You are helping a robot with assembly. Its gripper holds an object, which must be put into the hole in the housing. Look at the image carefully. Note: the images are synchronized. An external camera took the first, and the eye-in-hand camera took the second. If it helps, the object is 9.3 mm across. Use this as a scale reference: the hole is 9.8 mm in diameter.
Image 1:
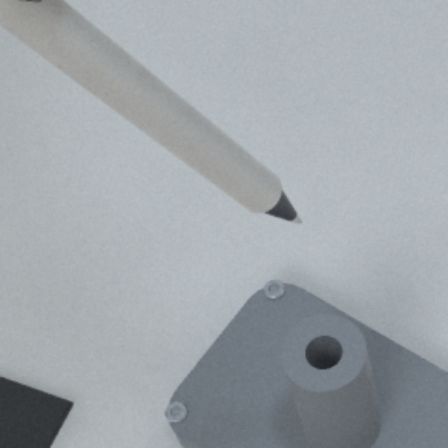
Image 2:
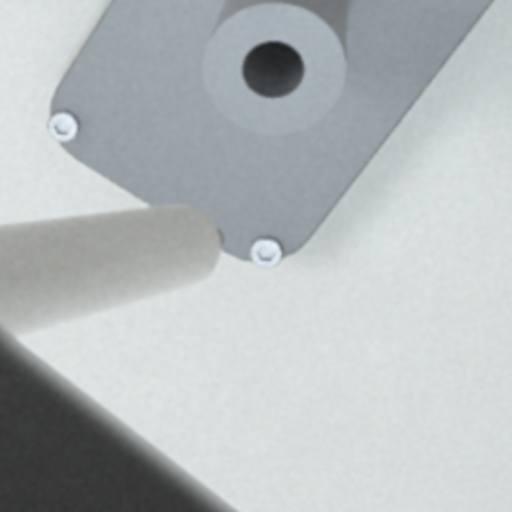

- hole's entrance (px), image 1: [323, 352]
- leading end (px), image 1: [300, 222]
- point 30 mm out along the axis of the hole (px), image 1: [309, 297]
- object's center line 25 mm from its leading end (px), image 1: [247, 180]
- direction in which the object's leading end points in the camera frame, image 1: [0.33, 0.28, 0.90]
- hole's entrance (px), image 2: [273, 69]
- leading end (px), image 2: [223, 236]
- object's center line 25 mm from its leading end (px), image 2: [161, 249]
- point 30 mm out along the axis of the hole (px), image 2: [262, 122]
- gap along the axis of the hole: 68.4 mm
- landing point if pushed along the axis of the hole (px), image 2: [257, 88]
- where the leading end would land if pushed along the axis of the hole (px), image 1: [335, 360]
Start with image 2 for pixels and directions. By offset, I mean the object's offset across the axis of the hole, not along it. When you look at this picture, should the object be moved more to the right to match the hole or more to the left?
right
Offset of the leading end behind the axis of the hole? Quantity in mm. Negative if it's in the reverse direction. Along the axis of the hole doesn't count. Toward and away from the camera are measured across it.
3.6
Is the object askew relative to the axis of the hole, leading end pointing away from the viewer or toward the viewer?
away
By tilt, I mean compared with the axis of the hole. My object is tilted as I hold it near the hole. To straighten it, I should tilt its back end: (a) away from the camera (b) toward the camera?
a
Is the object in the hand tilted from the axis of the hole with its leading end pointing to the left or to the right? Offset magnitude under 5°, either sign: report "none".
right
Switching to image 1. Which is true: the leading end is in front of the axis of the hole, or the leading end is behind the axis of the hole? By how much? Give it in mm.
3.1 mm in front
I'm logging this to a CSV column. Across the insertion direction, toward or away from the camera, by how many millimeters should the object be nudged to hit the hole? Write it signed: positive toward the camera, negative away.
-3.1
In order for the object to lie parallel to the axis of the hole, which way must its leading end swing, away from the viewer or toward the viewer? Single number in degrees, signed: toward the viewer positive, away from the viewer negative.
6
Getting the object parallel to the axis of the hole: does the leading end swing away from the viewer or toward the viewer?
toward
